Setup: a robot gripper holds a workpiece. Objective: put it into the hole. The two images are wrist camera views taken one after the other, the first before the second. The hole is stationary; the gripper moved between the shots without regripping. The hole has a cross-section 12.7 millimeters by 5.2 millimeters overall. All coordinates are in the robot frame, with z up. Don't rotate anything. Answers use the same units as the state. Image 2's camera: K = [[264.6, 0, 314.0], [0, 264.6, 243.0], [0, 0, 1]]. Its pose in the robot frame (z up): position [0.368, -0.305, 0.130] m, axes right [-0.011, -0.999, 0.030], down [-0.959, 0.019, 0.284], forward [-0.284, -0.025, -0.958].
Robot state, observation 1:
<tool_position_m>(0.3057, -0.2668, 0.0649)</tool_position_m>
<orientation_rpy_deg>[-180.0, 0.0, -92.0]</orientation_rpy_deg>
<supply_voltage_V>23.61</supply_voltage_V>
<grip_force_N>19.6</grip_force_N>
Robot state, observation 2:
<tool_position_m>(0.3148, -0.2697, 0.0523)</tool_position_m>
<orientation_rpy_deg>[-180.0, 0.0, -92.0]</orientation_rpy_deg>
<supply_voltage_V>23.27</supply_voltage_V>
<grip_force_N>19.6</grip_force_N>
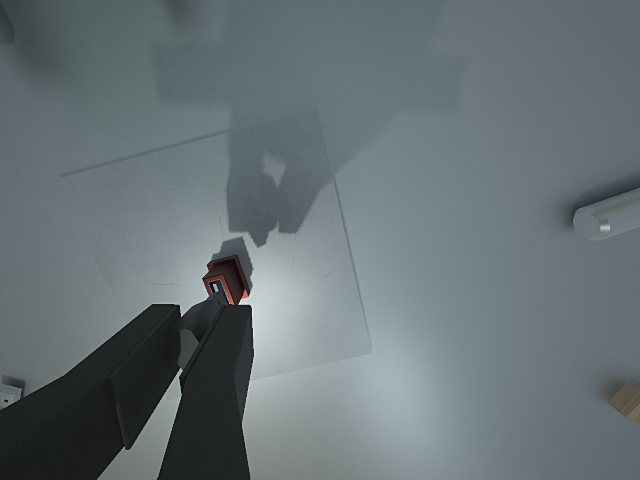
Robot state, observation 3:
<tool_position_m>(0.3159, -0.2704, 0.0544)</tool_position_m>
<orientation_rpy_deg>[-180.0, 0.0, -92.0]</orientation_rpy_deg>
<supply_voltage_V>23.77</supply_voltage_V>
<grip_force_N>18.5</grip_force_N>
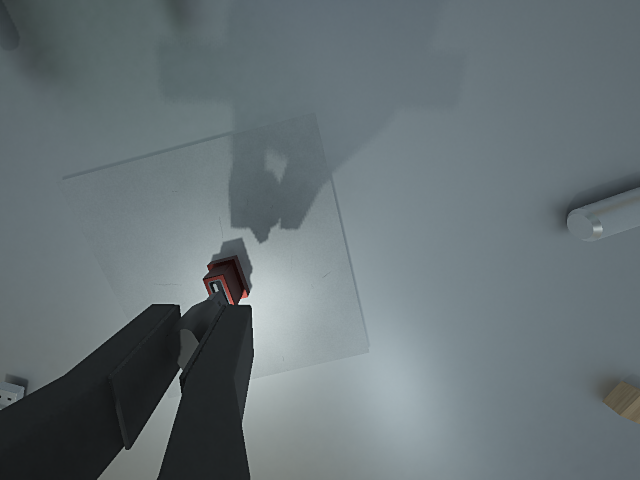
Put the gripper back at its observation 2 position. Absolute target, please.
(0.3148, -0.2697, 0.0523)
